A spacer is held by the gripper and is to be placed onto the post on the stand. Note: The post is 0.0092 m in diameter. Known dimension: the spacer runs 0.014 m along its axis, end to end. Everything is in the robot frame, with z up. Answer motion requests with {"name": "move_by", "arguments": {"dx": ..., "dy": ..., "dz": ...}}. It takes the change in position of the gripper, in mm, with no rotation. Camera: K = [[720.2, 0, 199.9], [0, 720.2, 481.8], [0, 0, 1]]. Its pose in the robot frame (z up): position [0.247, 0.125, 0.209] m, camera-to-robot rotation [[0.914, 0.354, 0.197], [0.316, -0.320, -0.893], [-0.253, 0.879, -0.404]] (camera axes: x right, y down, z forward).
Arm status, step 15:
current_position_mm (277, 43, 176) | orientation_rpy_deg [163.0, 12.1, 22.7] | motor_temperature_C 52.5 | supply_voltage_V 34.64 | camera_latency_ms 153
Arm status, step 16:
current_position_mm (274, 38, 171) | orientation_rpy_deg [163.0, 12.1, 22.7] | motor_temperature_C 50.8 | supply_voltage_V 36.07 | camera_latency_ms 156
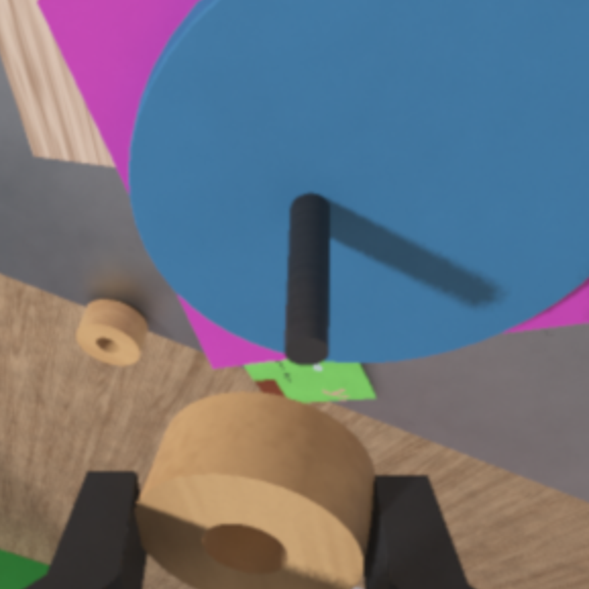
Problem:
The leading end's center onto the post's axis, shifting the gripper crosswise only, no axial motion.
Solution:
{"name": "move_by", "arguments": {"dx": 18, "dy": -25, "dz": 0}}
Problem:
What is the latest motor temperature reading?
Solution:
50.8 C
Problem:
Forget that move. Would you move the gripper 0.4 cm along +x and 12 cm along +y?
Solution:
{"name": "move_by", "arguments": {"dx": 4, "dy": 120, "dz": 0}}
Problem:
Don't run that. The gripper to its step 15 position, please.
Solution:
{"name": "move_by", "arguments": {"dx": 3, "dy": 5, "dz": 5}}
